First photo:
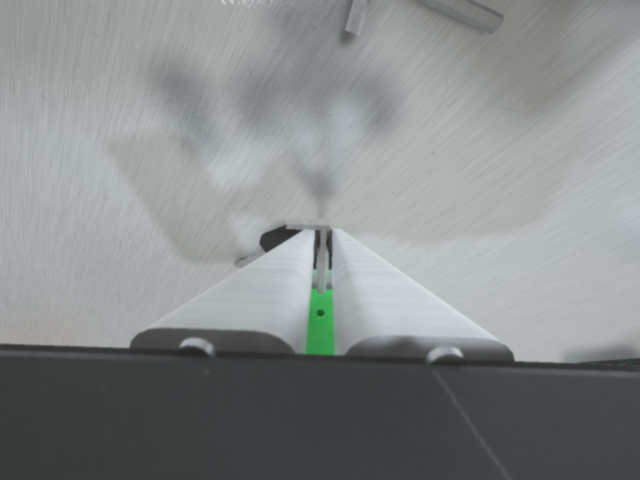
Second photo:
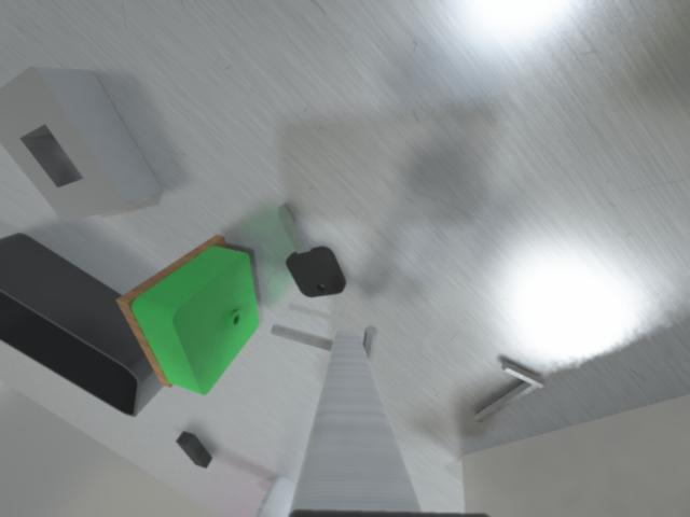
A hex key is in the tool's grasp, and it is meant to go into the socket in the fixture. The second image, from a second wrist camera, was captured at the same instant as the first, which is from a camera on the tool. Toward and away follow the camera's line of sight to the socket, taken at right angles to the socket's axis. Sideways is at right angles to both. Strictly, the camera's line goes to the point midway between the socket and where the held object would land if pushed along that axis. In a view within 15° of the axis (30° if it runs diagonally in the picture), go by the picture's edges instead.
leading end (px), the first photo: (321, 291)
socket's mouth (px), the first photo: (320, 312)
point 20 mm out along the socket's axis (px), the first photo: (321, 289)
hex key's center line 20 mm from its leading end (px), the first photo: (322, 263)
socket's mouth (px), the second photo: (236, 319)
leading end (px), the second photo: (273, 328)
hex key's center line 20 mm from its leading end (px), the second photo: (316, 341)
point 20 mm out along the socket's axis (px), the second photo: (277, 331)
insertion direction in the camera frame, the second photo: [-0.96, -0.21, 0.20]
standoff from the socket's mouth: 17.8 mm
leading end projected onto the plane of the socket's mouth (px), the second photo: (237, 318)
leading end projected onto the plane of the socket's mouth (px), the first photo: (320, 311)
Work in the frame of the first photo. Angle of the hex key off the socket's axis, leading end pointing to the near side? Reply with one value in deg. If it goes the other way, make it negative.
0
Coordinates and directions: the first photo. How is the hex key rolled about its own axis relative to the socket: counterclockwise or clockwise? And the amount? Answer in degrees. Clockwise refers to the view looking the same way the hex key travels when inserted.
Unclear from this view: somewhere between 10° clockwise and 18° counterclockwise. I'd look again from closer, or from another side.
